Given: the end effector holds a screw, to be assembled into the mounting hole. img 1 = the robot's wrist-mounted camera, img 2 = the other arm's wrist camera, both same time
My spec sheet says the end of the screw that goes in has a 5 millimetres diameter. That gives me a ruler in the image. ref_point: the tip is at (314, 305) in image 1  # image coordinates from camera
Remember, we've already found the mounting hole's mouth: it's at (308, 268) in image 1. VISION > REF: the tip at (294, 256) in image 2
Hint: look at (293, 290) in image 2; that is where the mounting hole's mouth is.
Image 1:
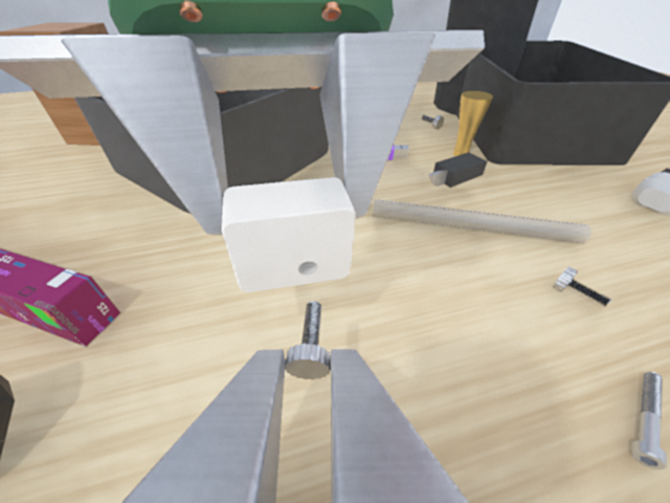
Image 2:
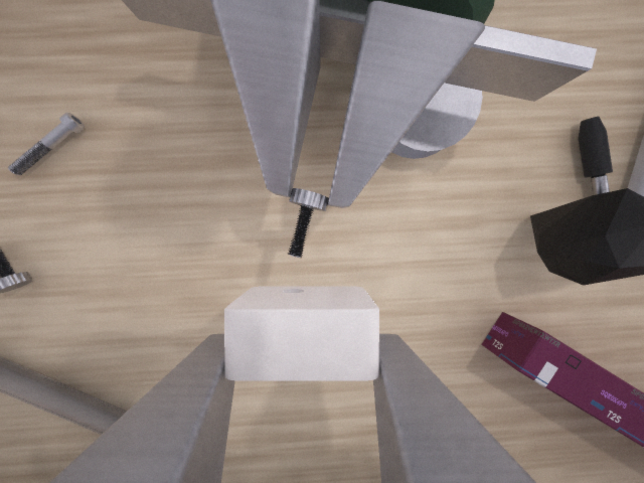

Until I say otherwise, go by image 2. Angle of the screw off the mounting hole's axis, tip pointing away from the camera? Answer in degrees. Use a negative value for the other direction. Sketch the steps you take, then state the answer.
If it were straight, the screw would be seen about 86° from end-on
It's seen about 84° from end-on
Its back end leans 86 - 84 = 2° closer to the camera, so its tip points farther from the camera
=> 2

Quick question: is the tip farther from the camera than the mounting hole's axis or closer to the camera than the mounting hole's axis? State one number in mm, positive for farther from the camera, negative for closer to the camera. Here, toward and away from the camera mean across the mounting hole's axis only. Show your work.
Image 2: tip at (294, 256), mounting hole at (293, 290)
Image 1: tip at (314, 305), mounting hole at (308, 268)
Let g be the gap along the axis, d the offset away from image 2's camera, and s the offset to the right in image 2
s ≈ 0.4 mm
In image 2 it looks 10.8 mm out along the axis: 0.98 g + 0.19 d = 10.8
In image 1 it looks 11.4 mm out along the axis: 0.74 g + 0.67 d - 0.01 s = 11.4
Solving: g = 9.8 mm, d = 6.2 mm
=> 6.2

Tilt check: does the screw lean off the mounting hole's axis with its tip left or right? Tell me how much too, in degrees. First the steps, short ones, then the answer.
Tip at (294, 256)
20 mm back along its center line: (310, 194)
If it were straight, that would be at (294, 192)
The difference has a component of 16.2 px right
At about 3.2 px/mm, that's 16.2 / 3.2 = 5.1 mm
Its back end leans asin(5.1 / 20) = 15° that way, so its tip points left
=> 15 degrees left
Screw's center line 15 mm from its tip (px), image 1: (309, 351)
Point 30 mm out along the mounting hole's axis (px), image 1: (326, 357)
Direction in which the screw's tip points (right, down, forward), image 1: [0.04, -0.70, 0.71]
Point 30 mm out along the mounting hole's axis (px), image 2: (293, 188)
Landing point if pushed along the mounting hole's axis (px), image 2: (294, 287)
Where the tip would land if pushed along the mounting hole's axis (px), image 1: (309, 281)

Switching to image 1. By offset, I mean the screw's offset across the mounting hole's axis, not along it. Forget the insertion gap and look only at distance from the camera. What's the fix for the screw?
Move it toward the camera.
